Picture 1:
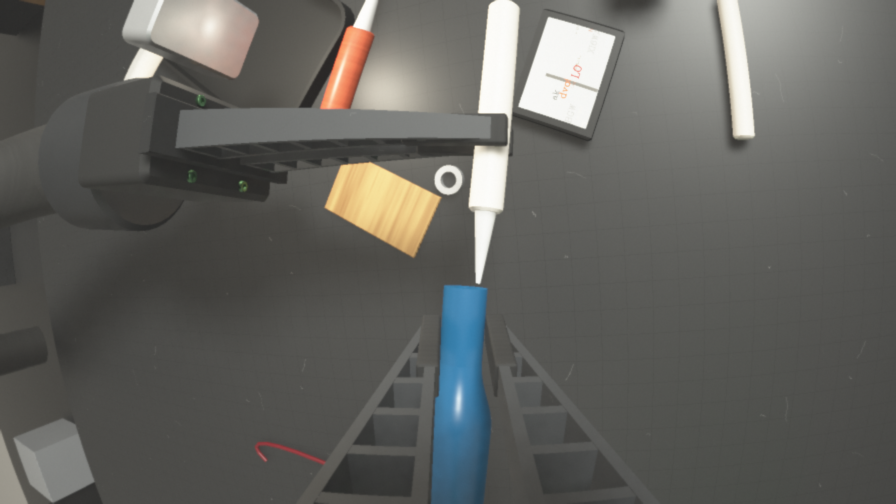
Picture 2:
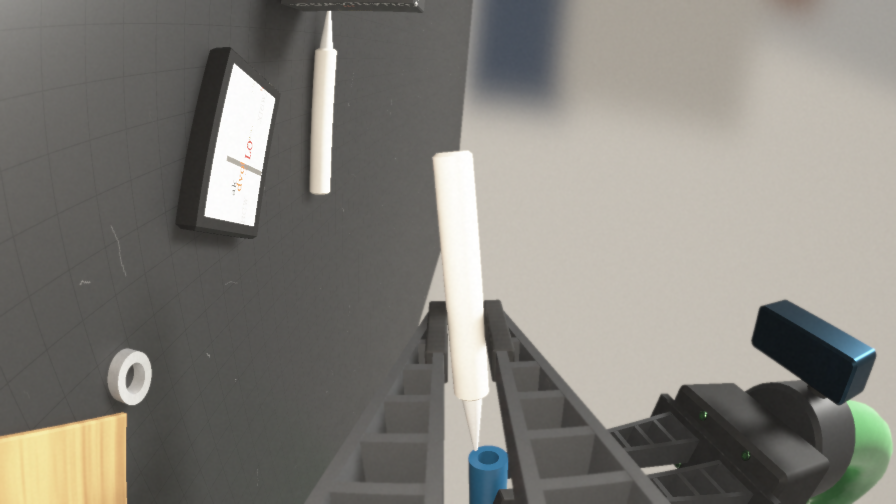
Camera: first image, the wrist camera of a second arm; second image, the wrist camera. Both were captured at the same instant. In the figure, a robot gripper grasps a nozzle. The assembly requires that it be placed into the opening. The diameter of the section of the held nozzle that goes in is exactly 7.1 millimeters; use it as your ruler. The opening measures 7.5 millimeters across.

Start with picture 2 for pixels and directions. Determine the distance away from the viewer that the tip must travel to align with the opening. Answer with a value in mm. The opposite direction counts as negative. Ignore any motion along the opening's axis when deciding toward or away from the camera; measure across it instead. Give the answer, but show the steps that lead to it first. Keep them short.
Picture 2: tip at (475, 449), opening at (488, 457)
Picture 1: tip at (478, 283), opening at (465, 287)
Let g be the gap along the axis, d the offset away from picture 2's camera, and s the offset to the right in picture 2
s ≈ -4.4 mm
In picture 2 it looks 2.9 mm out along the axis: 0.76 g + 0.64 d + 0.01 s = 2.9
In picture 1 it looks 3.9 mm across the axis (right is positive): 0.97 d - 0.25 s = 3.9
Solving: g = 1.4 mm, d = 2.9 mm
=> -2.9

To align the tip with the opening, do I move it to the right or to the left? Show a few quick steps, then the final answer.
Tip at (475, 449), opening at (488, 457)
Gap along the axis ≈ 1.4 mm
Pushed straight in, it lands at (475, 452)
Its miss has a component of 12.5 px to the left
Scale that way ≈ 2.86 px/mm
Offset = 12.5 / 2.86 = 4.4 mm
=> right

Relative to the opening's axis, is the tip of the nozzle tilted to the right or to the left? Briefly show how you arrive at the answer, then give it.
Tip at (475, 449)
50 mm back along its center line: (465, 319)
If it were straight, that would be at (473, 321)
The difference has a component of 7.8 px to the left
At about 3.26 px/mm, that's 7.8 / 3.26 = 2.4 mm
Its tail end leans asin(2.4 / 50) = 3° that way, so its tip points to the right
=> right
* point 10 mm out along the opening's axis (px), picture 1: (467, 256)
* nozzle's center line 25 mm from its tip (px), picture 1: (486, 207)
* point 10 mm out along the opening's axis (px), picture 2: (488, 435)
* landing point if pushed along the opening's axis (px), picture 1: (477, 287)
